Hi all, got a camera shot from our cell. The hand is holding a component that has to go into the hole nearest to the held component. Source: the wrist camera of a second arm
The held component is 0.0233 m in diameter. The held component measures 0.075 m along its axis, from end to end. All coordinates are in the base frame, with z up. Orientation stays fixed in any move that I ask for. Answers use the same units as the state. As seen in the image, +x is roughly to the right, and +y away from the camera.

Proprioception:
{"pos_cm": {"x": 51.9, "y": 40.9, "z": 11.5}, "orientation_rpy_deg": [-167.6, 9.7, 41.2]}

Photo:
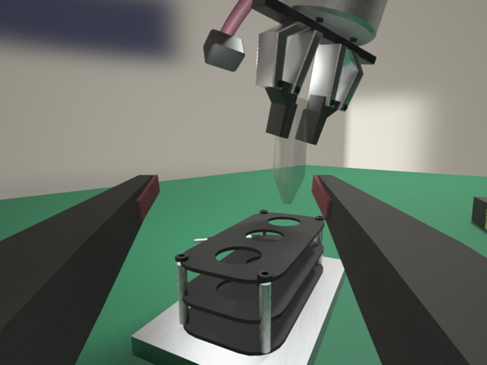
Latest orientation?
[-167.6, 9.7, 41.2]
